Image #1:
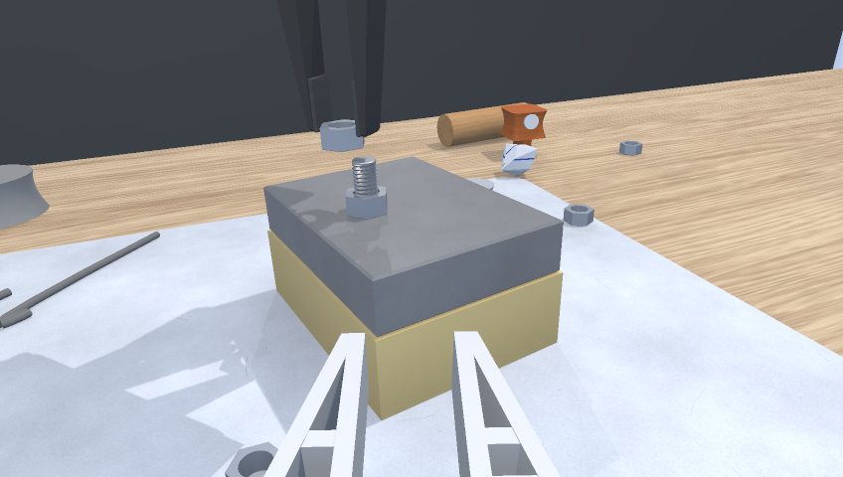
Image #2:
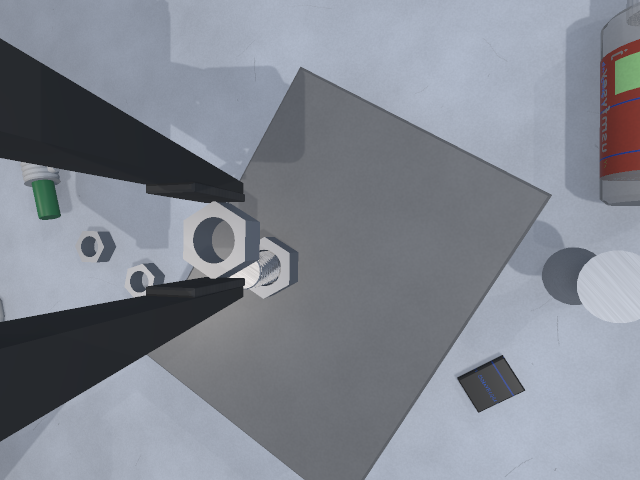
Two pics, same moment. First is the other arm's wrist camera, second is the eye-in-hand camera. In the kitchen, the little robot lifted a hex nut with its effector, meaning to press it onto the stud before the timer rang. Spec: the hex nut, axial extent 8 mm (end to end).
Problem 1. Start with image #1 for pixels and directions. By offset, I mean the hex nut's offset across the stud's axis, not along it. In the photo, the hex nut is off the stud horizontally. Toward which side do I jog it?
The right side
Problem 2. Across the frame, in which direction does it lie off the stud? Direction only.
left
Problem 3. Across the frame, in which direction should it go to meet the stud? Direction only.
right
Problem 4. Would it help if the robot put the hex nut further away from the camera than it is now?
No
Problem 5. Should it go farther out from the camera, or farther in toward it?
Farther in toward the camera, 4 mm.
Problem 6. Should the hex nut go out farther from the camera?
No
